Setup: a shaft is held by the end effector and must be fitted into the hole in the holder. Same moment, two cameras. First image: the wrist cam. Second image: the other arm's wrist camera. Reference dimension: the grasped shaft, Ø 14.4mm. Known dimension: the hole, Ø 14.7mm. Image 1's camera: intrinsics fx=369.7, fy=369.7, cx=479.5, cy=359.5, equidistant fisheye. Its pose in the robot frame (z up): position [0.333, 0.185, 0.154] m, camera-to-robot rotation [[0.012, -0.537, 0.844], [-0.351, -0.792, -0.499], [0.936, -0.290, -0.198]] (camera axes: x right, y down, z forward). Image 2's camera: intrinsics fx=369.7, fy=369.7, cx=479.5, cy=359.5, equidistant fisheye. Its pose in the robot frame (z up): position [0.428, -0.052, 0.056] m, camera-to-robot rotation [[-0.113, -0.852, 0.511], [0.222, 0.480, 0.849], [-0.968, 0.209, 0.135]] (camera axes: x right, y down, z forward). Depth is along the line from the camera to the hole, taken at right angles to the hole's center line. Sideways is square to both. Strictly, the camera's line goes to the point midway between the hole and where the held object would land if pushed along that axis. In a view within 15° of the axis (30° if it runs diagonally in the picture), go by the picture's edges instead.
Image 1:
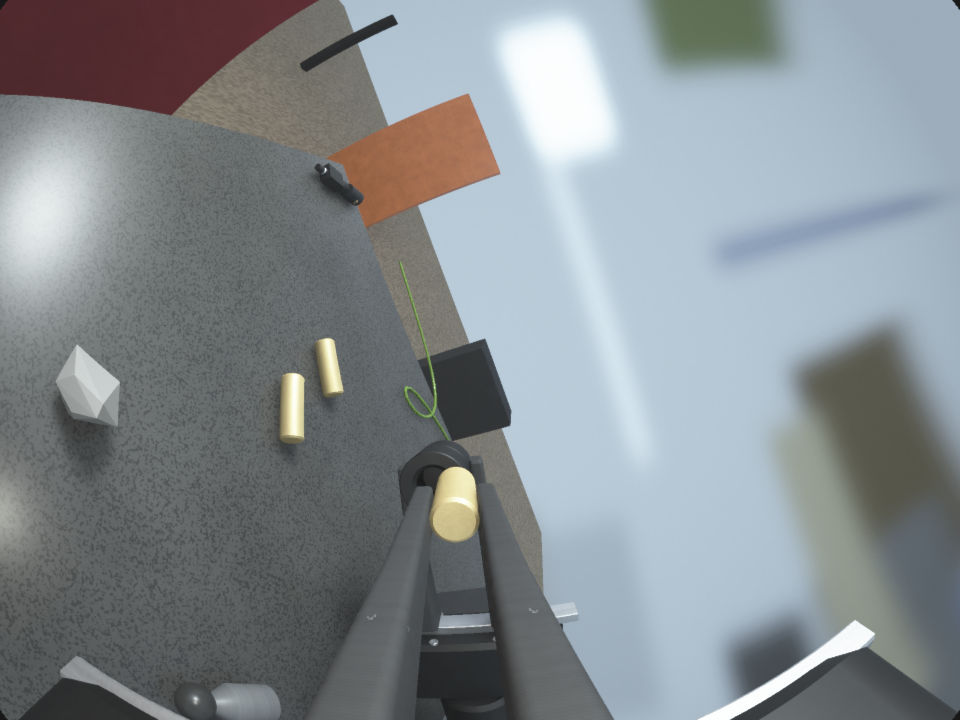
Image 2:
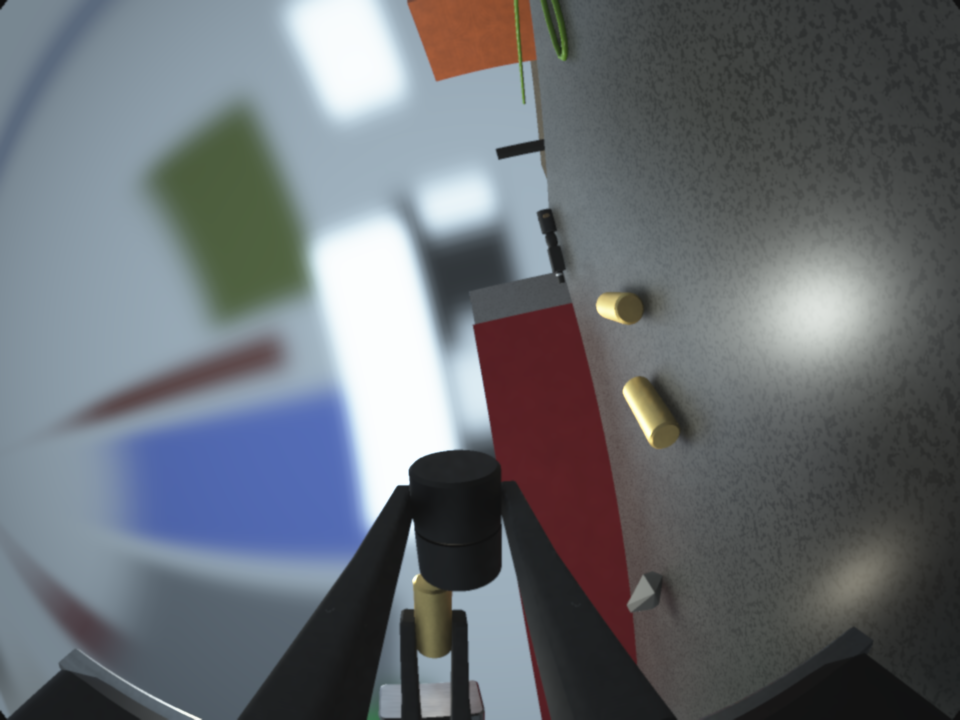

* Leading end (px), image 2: [432, 580]

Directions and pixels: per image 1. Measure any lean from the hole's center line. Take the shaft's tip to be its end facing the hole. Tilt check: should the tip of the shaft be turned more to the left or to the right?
right

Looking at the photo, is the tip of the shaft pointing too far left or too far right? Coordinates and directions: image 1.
It's pointing too far left.
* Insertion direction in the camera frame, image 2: [-0.03, -0.99, -0.11]

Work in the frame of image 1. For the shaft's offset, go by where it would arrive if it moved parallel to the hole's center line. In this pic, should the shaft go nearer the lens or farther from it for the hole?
Farther

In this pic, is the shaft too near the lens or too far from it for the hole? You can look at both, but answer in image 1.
Too near
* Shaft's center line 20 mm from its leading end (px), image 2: [433, 617]
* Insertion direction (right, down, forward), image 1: [0.03, 0.09, 1.00]
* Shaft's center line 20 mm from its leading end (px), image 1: [455, 500]
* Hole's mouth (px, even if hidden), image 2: [460, 565]
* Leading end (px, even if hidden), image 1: [456, 484]
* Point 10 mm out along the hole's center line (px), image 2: [461, 586]
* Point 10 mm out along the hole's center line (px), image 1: [429, 491]
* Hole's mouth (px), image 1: [433, 485]
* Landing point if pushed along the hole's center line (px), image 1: [458, 479]
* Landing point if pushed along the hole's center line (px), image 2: [430, 563]

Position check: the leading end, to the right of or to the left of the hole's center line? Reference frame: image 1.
Right

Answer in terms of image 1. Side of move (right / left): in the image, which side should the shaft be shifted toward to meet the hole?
Left
